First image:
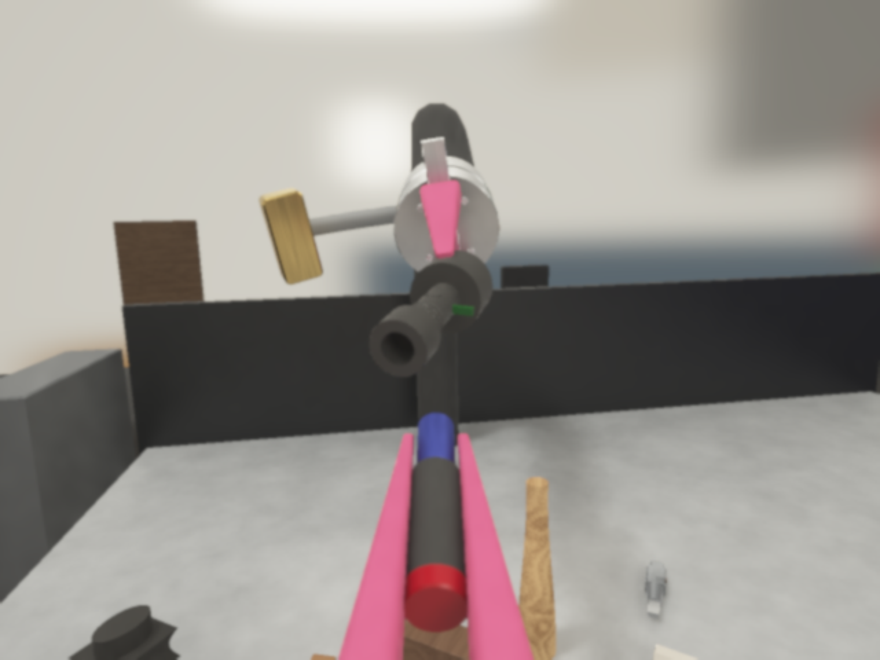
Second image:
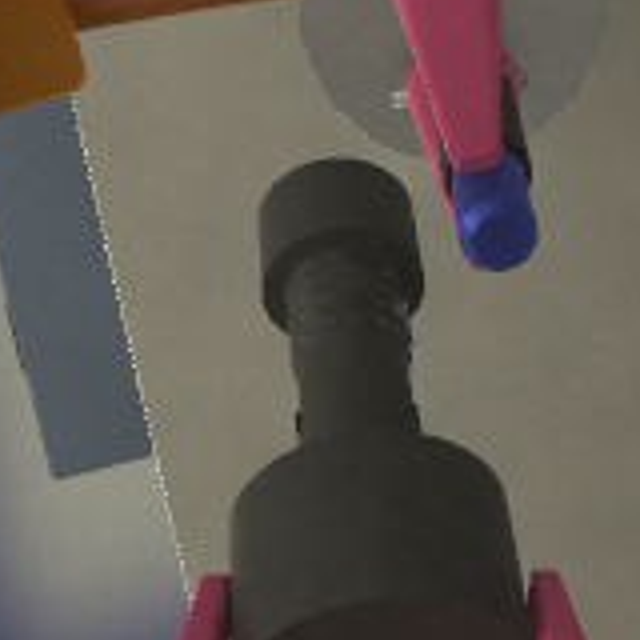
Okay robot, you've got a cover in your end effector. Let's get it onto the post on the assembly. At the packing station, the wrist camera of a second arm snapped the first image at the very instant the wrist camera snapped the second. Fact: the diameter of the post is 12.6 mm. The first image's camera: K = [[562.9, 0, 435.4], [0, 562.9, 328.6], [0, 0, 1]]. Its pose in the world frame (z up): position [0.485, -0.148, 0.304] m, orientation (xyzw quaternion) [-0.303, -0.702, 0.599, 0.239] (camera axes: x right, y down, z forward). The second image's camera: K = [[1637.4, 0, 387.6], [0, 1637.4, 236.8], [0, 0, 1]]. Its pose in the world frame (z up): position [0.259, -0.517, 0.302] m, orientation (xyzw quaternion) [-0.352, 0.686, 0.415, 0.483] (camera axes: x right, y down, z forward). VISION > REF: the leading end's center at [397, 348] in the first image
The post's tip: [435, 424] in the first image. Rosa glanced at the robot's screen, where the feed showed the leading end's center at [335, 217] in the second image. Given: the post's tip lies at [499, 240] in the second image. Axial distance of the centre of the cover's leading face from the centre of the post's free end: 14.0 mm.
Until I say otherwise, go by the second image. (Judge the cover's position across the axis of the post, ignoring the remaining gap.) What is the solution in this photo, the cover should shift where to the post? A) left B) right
B

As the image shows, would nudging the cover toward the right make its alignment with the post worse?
No

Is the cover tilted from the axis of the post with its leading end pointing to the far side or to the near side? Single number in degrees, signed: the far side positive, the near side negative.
-18.0

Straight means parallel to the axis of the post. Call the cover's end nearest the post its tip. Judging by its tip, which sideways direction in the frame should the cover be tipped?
Right

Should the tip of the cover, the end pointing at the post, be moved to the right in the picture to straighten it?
Yes

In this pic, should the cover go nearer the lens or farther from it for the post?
Farther

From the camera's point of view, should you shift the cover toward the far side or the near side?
The far side
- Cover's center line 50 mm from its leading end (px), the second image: [364, 477]
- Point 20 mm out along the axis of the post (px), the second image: [509, 294]
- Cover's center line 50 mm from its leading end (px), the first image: [439, 304]
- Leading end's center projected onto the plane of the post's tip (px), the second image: [337, 183]
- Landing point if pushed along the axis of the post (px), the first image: [394, 367]
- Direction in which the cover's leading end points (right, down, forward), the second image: [-0.09, -0.65, 0.75]
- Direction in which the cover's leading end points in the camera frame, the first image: [-0.31, 0.36, -0.88]

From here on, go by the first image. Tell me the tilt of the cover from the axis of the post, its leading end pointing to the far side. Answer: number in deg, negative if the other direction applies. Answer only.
-0.6

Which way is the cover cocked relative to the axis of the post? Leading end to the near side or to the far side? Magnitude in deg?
Near side, 0.6°
